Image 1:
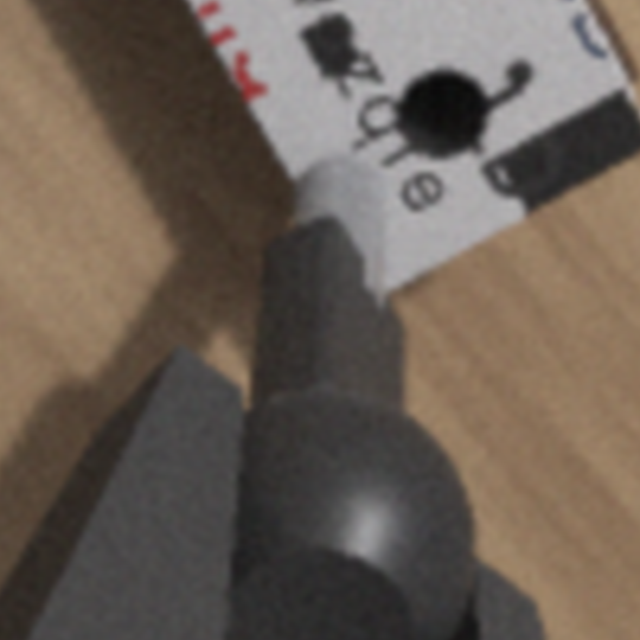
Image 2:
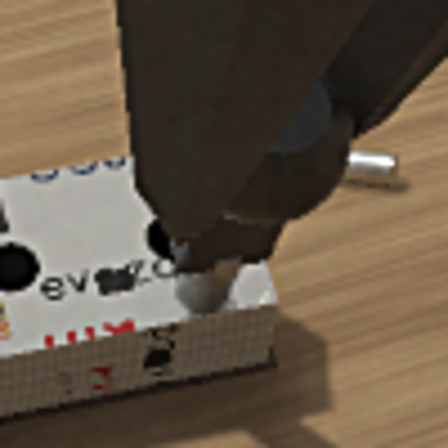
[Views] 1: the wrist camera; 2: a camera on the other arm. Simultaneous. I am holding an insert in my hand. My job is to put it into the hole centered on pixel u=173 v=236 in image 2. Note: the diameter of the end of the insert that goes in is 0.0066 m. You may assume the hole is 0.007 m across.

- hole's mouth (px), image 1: [443, 113]
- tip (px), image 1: [341, 193]
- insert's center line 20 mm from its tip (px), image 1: [332, 347]
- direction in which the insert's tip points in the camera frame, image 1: [-0.03, -0.31, 0.95]
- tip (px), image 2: [201, 290]
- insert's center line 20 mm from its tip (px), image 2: [230, 221]
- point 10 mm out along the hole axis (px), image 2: [178, 192]
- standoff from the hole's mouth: 1.7 mm
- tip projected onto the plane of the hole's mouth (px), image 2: [200, 297]
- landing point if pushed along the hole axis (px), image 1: [339, 184]
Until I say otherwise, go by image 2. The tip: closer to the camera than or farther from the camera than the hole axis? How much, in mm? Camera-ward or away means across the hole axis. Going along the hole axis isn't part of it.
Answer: 8.0 mm closer
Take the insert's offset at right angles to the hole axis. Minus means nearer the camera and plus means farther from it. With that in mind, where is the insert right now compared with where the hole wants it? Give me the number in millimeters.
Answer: -8.0 mm
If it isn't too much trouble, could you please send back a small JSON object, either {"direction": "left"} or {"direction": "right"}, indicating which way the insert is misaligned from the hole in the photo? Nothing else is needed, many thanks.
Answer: {"direction": "right"}
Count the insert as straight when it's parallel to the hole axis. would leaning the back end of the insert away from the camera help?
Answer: yes
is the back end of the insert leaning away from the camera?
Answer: no
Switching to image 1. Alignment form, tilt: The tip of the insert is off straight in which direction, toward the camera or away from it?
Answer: The tip is off straight by 5.5° toward the camera.
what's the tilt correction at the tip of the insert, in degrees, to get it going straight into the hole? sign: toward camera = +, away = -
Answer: -5.5°
